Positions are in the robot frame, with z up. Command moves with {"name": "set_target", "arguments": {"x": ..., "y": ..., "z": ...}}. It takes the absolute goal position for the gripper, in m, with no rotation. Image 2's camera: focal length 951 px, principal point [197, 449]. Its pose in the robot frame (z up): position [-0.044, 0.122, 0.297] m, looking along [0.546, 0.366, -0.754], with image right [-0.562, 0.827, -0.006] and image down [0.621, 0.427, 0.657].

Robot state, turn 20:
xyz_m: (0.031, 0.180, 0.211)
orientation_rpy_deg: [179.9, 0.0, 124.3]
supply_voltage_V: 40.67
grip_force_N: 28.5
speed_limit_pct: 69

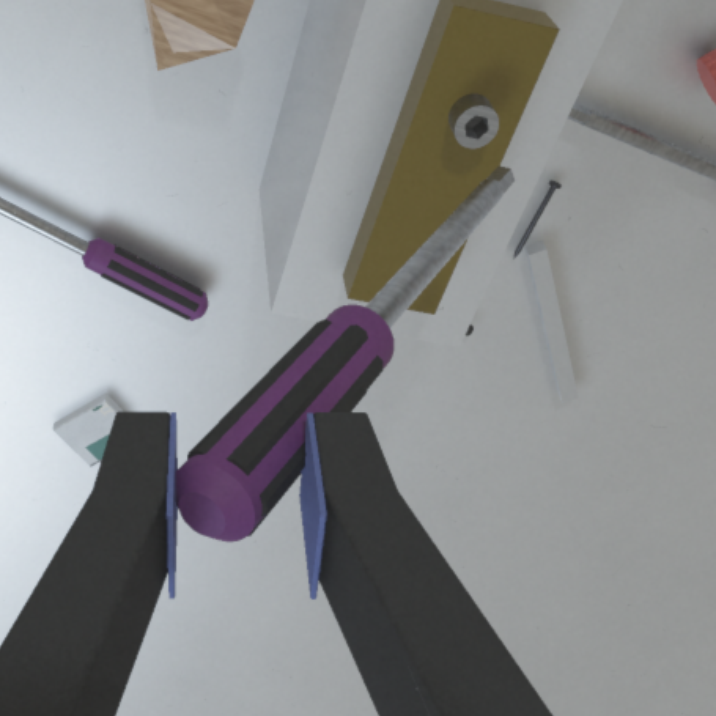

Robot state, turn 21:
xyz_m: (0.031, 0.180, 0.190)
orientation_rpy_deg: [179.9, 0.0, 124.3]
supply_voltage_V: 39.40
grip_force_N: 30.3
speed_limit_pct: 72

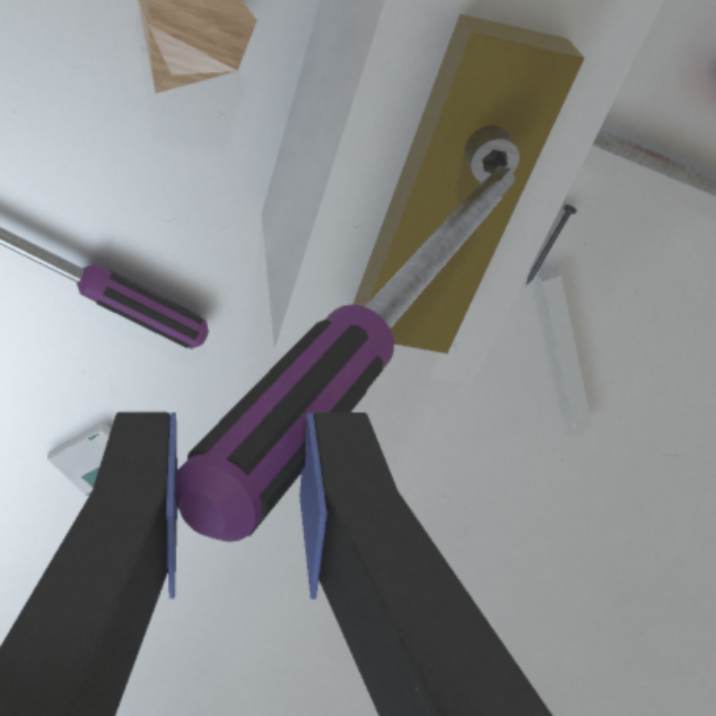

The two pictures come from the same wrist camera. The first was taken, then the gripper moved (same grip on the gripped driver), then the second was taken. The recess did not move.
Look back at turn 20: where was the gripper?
(0.031, 0.180, 0.211)
